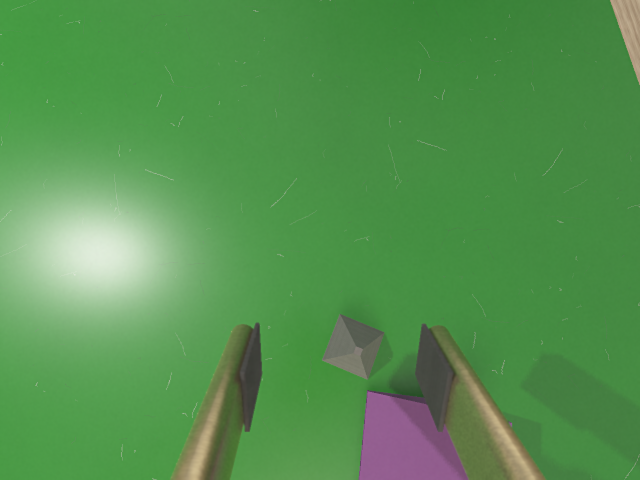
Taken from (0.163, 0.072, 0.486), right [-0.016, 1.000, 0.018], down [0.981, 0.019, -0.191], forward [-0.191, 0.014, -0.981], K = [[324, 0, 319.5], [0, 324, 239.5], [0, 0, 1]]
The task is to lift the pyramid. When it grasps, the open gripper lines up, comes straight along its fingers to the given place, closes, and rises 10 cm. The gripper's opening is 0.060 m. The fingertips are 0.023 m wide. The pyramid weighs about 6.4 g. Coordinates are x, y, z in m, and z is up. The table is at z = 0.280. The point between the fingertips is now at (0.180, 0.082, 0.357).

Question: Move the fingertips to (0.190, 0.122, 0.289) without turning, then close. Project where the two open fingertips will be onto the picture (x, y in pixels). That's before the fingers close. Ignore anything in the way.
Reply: (347, 351) and (449, 351)

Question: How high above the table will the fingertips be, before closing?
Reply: 0.009 m

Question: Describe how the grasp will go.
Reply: A finger hits the pyramid on the way in.

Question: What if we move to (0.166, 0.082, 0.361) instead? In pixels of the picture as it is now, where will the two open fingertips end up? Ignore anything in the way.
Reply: (261, 311) and (419, 312)

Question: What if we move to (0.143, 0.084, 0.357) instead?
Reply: (270, 251) and (418, 252)
